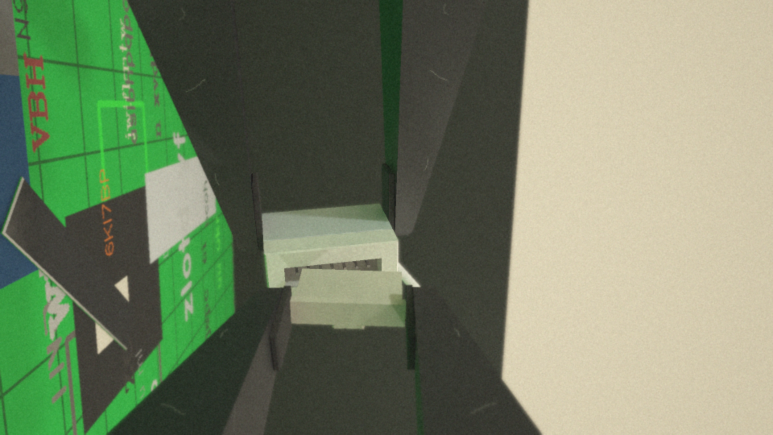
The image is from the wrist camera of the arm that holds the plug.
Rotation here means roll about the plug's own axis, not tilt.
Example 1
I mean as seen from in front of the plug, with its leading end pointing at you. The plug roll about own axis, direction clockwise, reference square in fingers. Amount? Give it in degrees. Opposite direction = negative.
-2.5
